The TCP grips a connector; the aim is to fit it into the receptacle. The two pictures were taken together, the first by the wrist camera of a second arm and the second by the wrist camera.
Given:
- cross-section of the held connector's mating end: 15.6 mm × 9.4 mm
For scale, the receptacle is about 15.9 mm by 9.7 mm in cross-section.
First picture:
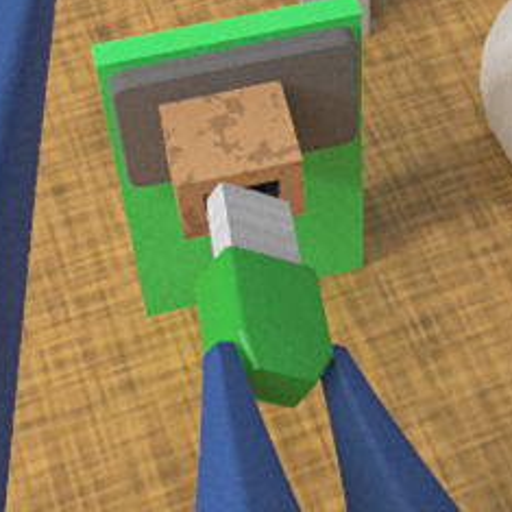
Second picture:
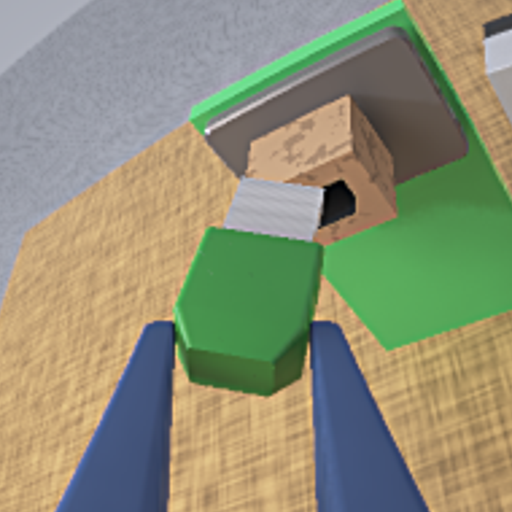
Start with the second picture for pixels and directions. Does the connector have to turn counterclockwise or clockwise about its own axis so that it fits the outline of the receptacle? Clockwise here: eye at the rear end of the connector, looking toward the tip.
counterclockwise

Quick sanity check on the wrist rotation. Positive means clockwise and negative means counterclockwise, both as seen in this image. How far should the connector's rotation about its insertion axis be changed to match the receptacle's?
-36°

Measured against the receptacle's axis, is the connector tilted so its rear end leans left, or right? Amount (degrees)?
7° left

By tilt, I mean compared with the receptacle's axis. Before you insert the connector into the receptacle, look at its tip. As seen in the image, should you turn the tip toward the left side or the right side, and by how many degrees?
The left side, 7 degrees

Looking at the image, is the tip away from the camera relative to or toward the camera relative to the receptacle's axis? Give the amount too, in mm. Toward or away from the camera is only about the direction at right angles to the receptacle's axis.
9.4 mm toward

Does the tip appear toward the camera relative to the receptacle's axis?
yes

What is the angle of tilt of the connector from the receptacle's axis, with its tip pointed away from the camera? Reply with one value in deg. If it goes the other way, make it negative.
4
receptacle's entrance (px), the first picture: (242, 200)
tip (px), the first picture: (243, 205)
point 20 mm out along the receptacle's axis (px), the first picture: (263, 281)
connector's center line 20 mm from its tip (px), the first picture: (257, 285)
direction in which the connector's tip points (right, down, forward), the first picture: [-0.19, -0.64, 0.74]
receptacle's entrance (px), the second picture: (320, 208)
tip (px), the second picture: (281, 201)
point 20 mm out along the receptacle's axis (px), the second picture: (319, 277)
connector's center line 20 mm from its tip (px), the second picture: (261, 269)
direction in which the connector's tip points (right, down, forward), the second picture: [0.22, -0.73, 0.65]
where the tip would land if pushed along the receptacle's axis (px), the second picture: (284, 171)
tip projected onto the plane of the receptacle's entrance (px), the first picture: (233, 167)
